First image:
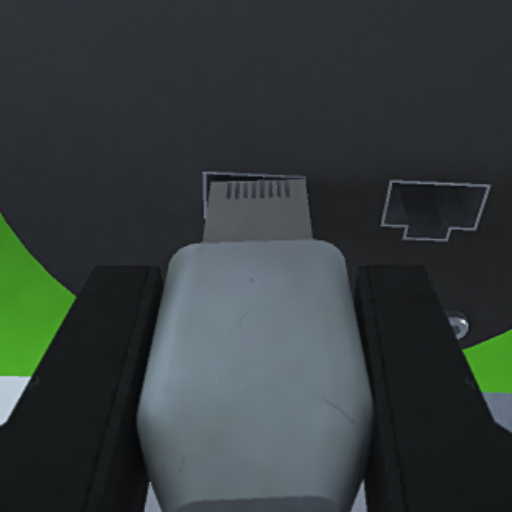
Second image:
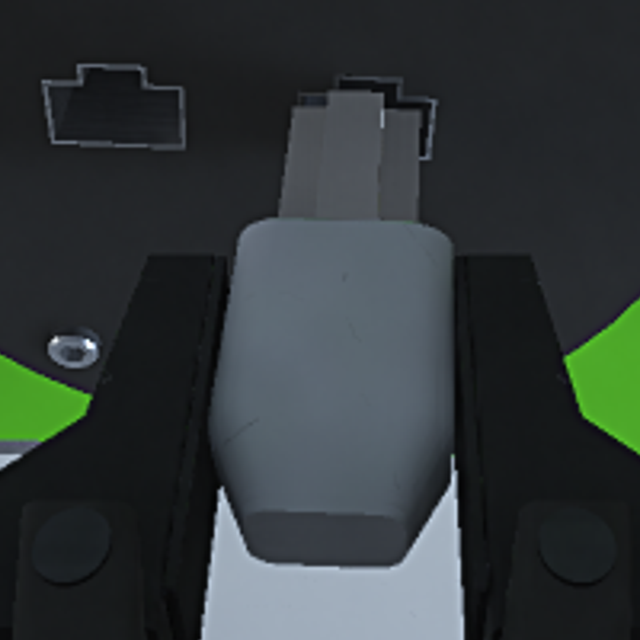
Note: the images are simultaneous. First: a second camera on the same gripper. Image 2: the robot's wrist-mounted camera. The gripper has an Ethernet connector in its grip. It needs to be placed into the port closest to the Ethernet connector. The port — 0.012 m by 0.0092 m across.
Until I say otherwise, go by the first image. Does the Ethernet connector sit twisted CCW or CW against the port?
It sits twisted 3° CCW.
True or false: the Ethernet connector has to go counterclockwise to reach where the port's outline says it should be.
False.
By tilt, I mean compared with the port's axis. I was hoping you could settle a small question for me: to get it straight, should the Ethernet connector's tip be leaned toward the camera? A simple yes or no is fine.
Yes
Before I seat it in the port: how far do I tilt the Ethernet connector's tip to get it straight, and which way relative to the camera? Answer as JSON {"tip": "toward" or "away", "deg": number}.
{"tip": "toward", "deg": 5}
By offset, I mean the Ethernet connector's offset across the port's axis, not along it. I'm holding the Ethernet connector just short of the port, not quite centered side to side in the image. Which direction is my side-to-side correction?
Leftward.
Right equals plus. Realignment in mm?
-0.7 mm
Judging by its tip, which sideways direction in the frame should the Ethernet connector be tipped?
Right
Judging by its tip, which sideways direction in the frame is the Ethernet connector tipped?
Left
